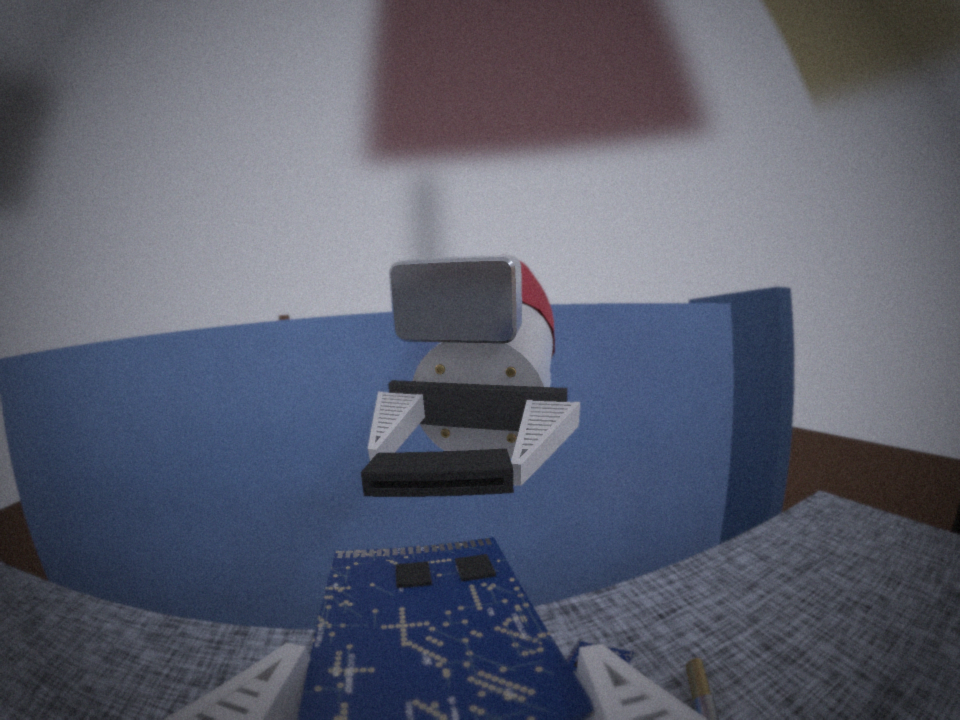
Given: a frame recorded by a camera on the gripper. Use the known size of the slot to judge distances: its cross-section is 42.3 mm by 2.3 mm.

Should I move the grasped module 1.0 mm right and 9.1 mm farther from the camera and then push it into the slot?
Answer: Not yet. That move goes the wrong way. Swing the grasped module's back end 10° left and 4° farther from the camera, pivoting on its leading end. Shift the grasped module 1.0 mm right and 9.1 mm closer to the camera. Then slide it straight in.
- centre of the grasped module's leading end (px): (415, 548)
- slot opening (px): (436, 484)
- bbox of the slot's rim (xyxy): [370, 478, 503, 488]
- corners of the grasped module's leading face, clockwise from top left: (336, 550), (493, 536), (493, 541), (337, 555)
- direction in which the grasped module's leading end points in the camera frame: [-0.21, -0.03, 0.98]
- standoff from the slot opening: 26.0 mm
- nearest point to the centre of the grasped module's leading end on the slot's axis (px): (426, 520)
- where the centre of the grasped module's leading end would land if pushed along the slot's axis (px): (426, 508)
